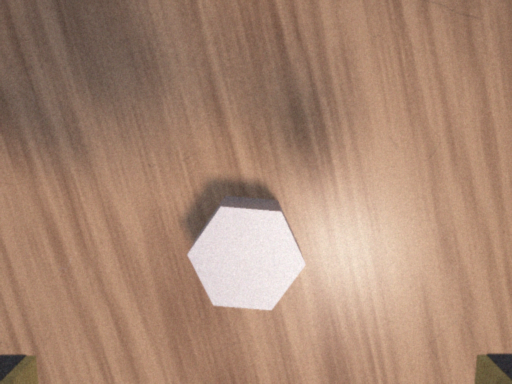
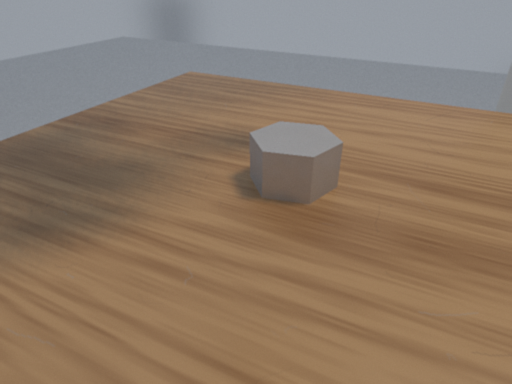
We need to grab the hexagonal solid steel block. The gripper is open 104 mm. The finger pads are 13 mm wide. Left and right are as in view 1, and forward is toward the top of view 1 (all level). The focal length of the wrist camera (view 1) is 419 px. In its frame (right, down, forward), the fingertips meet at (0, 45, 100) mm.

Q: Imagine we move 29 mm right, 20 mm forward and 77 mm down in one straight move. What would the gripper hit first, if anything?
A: Nothing

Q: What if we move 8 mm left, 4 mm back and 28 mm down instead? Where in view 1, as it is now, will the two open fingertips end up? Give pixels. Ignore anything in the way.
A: (61, 338) and (400, 337)

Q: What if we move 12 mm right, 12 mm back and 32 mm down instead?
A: (131, 354) and (457, 353)
